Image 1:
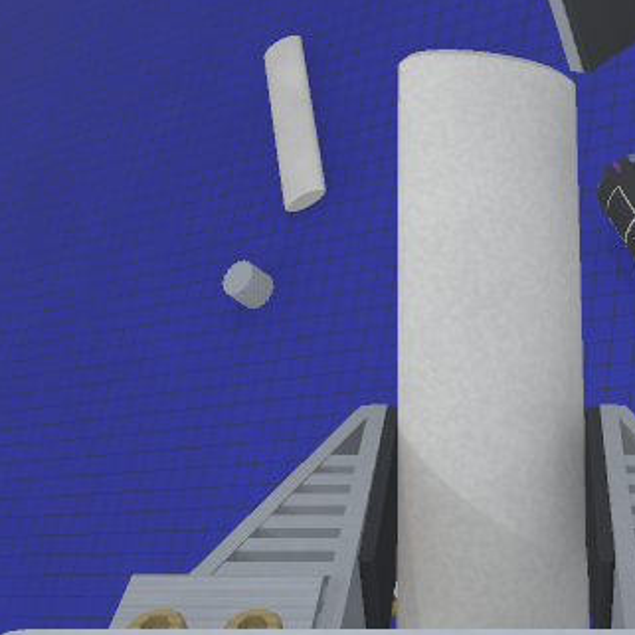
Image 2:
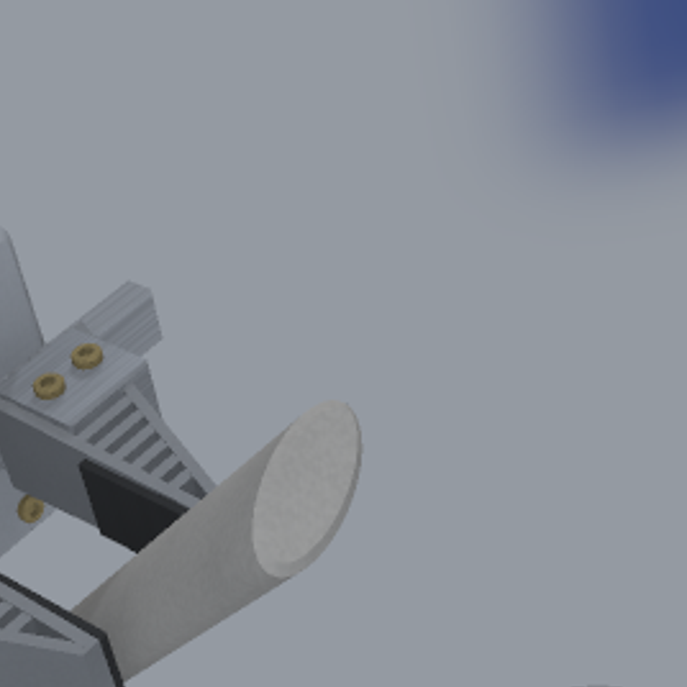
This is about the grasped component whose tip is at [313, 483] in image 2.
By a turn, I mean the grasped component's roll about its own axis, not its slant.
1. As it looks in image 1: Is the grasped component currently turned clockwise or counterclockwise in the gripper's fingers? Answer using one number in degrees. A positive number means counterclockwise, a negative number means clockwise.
-20
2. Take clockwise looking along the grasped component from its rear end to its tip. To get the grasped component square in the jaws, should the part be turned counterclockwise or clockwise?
counterclockwise
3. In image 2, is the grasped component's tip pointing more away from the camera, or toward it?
toward
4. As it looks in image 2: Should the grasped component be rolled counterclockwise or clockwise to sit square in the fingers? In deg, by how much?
clockwise, 20°
